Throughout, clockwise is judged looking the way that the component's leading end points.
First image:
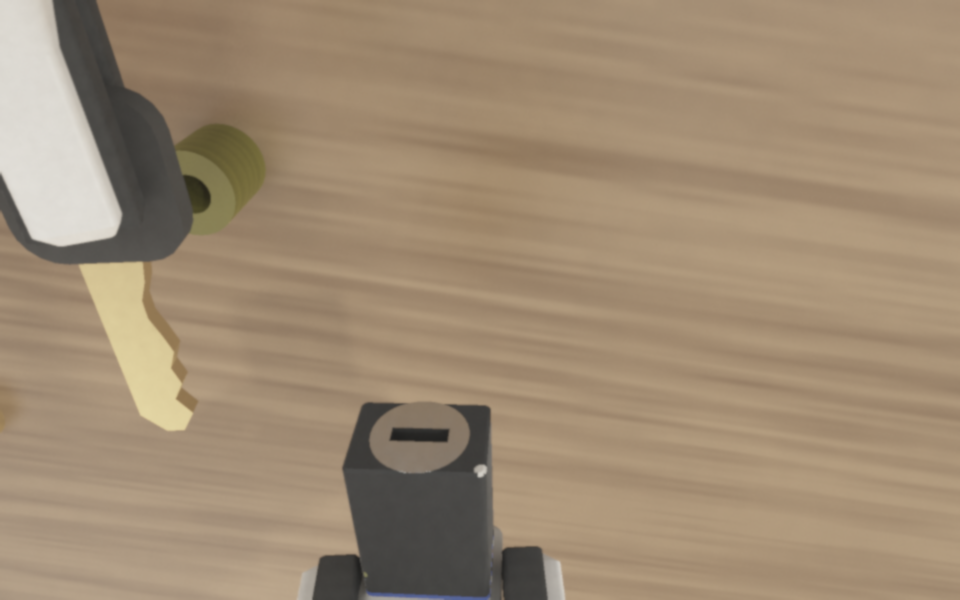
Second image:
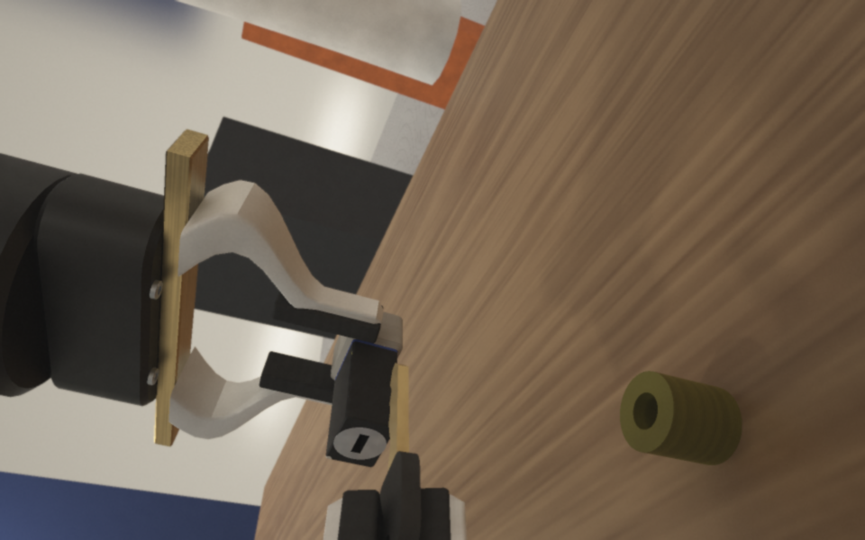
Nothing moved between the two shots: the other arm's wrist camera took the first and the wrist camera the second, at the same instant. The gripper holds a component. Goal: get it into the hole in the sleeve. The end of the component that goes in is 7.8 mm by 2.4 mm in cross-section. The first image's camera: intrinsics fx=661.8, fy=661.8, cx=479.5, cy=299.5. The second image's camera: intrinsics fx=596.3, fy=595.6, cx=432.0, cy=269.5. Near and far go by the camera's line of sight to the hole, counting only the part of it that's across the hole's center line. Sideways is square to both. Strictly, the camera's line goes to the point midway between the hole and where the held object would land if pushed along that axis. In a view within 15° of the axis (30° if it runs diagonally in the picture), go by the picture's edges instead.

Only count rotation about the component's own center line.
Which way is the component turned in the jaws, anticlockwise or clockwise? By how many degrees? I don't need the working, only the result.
Clockwise, 19°
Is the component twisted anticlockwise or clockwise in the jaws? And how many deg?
Clockwise, 19°
